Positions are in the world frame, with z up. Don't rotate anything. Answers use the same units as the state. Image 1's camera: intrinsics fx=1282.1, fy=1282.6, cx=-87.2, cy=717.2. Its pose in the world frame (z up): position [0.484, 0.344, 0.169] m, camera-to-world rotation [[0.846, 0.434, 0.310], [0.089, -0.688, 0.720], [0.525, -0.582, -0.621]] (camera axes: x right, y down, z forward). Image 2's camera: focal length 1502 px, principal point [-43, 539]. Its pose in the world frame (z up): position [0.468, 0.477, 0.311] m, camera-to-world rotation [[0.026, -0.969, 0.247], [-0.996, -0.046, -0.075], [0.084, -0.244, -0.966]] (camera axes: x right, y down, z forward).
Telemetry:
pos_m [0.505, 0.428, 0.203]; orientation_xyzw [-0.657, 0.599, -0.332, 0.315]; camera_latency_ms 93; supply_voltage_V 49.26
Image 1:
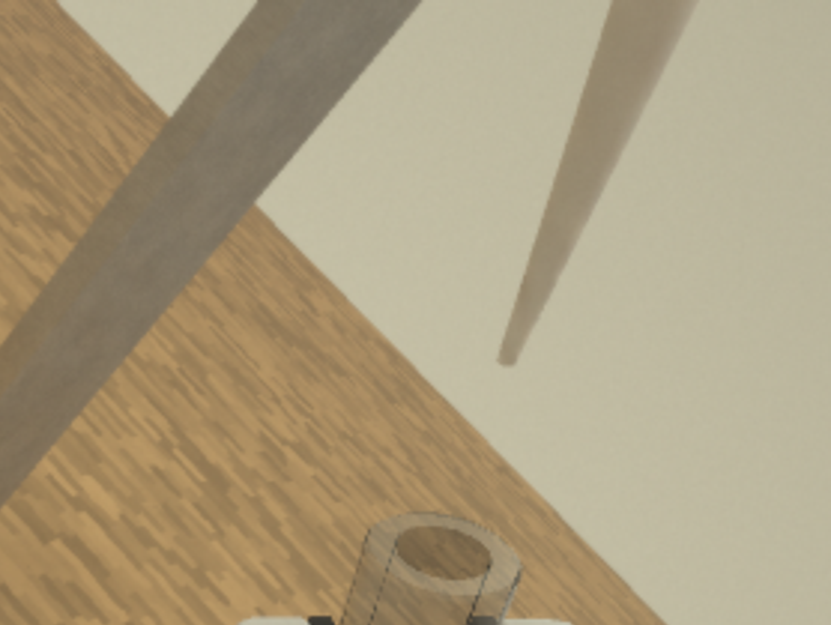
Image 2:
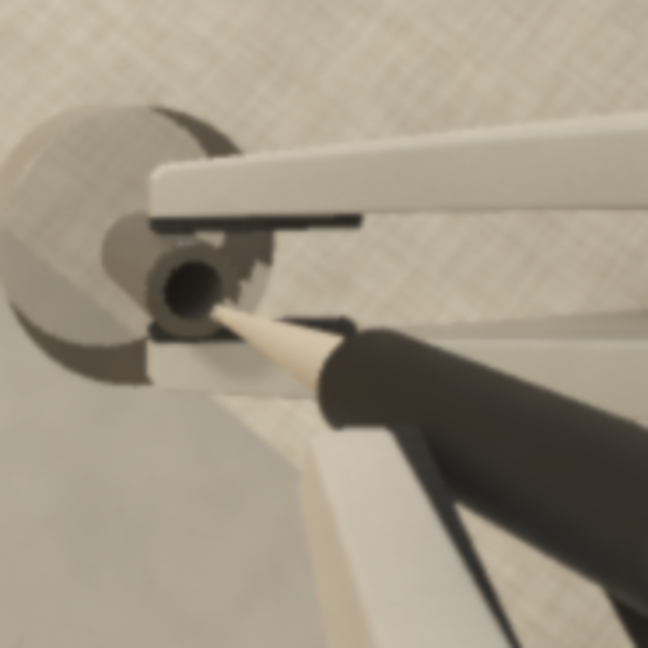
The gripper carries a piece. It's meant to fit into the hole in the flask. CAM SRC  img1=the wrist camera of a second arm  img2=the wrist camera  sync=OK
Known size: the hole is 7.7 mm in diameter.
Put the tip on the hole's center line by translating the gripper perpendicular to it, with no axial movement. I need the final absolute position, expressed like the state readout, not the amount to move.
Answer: [0.505, 0.428, 0.203]
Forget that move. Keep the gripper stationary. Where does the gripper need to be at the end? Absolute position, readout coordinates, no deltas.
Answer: [0.505, 0.428, 0.203]
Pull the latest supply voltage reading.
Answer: 49.26 V
